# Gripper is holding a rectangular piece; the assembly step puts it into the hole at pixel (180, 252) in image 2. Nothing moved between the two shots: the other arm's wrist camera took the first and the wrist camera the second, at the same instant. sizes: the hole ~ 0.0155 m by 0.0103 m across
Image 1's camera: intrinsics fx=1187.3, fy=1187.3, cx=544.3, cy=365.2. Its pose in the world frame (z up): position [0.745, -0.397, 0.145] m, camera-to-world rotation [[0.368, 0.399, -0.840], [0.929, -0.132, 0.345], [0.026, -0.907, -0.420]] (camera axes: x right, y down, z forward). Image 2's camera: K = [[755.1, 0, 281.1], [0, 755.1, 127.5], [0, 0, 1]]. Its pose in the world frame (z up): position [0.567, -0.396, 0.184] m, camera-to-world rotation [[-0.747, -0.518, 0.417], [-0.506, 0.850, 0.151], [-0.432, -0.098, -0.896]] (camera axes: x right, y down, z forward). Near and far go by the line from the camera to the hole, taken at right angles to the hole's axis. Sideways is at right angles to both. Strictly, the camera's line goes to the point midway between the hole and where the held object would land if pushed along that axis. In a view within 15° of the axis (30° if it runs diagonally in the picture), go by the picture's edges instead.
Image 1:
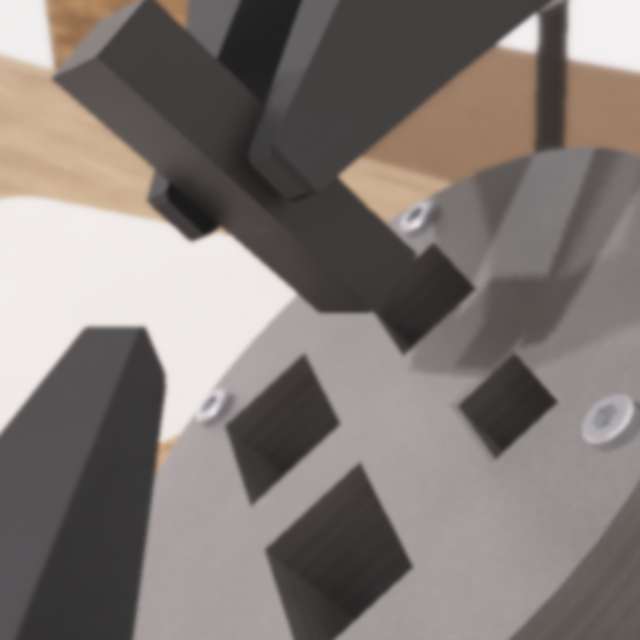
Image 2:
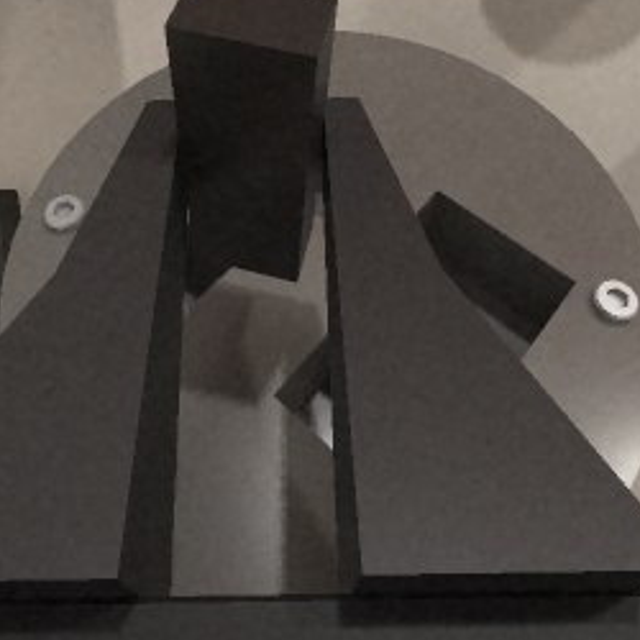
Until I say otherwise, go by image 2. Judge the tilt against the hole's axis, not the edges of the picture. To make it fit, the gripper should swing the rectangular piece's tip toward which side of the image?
Right
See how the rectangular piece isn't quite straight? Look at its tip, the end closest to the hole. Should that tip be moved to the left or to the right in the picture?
Right
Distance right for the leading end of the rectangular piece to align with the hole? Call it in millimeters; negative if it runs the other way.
-11.1
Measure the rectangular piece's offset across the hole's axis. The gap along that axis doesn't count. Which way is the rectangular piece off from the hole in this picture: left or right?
right
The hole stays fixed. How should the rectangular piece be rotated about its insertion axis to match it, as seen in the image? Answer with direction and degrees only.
clockwise 27 degrees
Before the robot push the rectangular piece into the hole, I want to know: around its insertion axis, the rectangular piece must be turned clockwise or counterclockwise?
Clockwise
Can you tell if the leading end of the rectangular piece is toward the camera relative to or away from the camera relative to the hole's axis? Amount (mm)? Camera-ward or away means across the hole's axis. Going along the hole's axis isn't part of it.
10.3 mm toward
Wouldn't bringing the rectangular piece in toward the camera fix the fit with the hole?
No
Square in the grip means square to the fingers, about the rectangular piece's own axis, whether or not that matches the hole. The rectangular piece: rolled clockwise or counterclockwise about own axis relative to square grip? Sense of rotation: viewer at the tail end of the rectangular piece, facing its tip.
clockwise
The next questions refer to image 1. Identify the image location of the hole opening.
(503, 401)
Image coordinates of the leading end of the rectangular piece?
(367, 284)
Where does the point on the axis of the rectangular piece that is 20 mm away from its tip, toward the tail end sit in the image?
(252, 178)
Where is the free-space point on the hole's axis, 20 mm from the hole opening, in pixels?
(402, 298)
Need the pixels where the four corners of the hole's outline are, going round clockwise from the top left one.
(454, 403), (512, 349), (556, 399), (493, 458)
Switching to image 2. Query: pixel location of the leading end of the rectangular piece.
(254, 241)
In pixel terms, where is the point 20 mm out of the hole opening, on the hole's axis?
(163, 184)
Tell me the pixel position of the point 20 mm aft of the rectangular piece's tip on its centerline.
(254, 153)
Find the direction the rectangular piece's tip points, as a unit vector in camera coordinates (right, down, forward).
[-0.03, 0.63, 0.77]
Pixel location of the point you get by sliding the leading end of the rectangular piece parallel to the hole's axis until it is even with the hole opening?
(259, 296)
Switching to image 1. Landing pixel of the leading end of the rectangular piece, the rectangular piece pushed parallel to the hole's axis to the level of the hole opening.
(450, 368)
